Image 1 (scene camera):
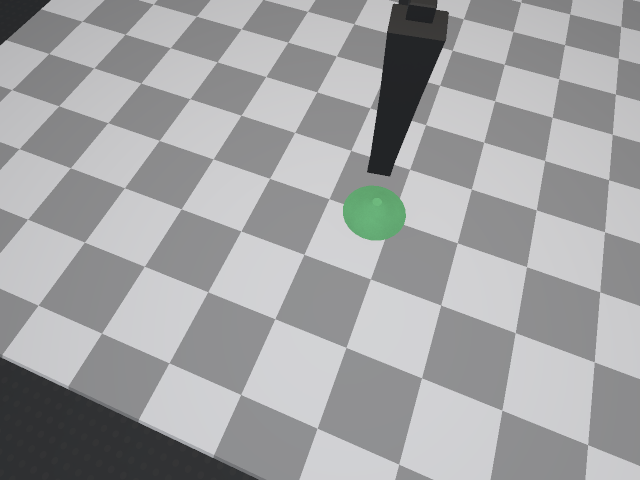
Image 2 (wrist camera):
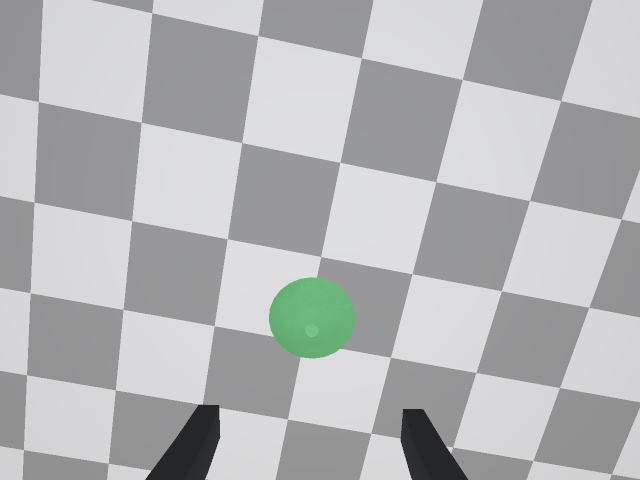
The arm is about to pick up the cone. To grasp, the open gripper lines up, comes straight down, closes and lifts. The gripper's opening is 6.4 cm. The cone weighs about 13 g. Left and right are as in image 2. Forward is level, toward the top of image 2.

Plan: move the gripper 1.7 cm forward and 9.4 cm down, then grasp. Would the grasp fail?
Yes

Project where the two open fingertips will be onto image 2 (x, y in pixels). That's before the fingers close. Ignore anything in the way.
(258, 287) and (370, 290)

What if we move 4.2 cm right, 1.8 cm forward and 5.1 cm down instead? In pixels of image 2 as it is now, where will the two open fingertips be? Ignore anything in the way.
(333, 315) and (469, 318)

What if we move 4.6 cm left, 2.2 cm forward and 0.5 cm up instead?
(72, 374) and (268, 378)
